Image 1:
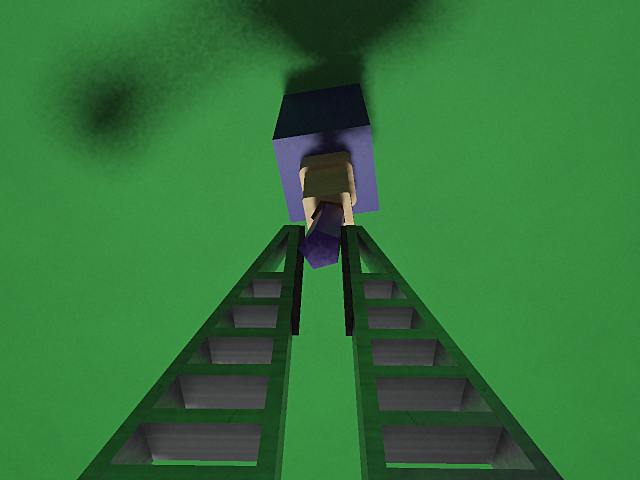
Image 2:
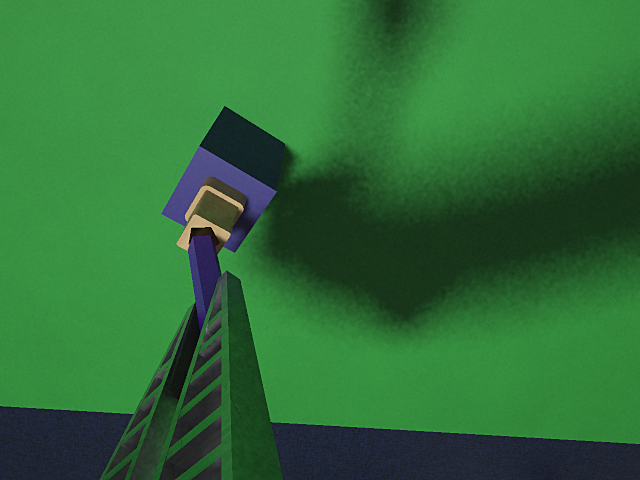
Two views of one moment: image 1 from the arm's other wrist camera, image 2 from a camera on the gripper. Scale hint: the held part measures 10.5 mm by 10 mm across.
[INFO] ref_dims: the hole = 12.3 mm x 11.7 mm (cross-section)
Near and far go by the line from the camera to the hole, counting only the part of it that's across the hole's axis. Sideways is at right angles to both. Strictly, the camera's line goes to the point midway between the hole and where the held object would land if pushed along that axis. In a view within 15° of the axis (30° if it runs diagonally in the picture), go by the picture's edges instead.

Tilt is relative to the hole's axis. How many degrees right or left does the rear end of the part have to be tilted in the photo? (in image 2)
20° left.
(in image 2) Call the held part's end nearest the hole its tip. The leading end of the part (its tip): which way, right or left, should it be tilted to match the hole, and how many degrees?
Right, 20°
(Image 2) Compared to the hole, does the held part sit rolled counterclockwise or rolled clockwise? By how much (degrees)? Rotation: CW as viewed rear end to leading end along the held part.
clockwise, 9°
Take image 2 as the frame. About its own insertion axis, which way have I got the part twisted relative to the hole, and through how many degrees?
Clockwise, through 9 degrees.
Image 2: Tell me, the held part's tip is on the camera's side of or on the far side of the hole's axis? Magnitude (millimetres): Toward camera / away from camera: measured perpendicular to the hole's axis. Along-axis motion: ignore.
far side, 1 mm
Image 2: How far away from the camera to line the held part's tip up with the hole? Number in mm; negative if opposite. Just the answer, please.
-1
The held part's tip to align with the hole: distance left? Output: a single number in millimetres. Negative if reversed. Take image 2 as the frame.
0
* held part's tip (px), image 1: (330, 218)
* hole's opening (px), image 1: (329, 215)
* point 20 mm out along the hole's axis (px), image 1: (329, 246)
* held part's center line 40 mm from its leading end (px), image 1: (321, 247)
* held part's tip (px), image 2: (201, 245)
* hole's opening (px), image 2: (203, 239)
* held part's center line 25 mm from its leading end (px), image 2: (210, 291)
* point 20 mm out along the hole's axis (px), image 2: (191, 268)
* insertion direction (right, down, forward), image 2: [0.00, -0.51, 0.86]
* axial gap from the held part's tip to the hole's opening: 3 mm
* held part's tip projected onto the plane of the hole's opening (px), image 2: (203, 240)
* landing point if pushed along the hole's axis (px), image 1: (330, 213)
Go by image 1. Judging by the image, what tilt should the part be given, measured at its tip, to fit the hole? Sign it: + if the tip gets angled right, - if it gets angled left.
-4°
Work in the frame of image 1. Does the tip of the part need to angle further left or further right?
Further left
